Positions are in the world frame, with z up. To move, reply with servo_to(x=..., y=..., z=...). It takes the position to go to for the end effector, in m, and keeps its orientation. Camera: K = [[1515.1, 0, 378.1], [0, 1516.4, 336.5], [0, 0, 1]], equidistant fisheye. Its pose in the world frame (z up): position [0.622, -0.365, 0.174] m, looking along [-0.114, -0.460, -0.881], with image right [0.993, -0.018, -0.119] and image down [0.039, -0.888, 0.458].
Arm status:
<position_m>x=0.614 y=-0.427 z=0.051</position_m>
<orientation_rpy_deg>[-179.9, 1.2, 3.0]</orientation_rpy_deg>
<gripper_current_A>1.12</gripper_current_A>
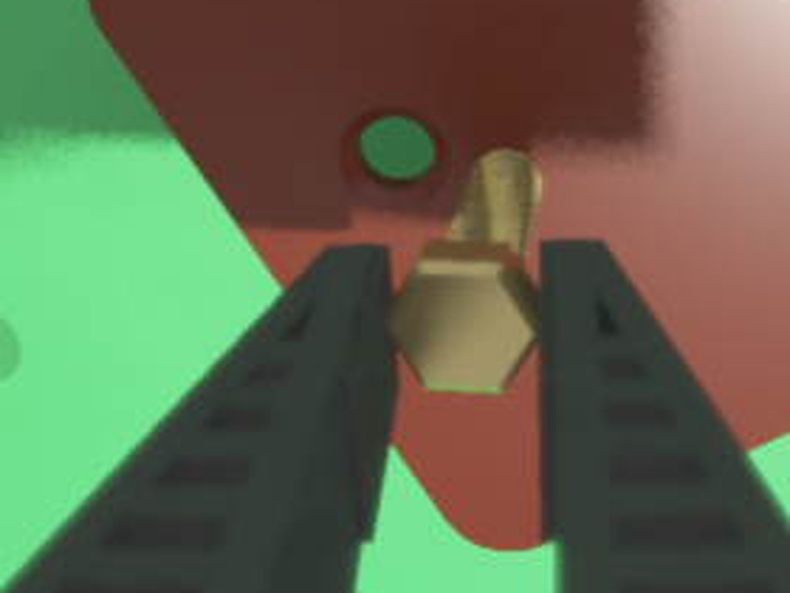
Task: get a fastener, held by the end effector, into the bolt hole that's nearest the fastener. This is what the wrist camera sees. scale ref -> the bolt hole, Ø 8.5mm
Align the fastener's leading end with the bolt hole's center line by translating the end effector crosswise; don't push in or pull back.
servo_to(x=0.602, y=-0.425, z=0.051)
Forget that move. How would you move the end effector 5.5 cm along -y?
servo_to(x=0.614, y=-0.482, z=0.051)
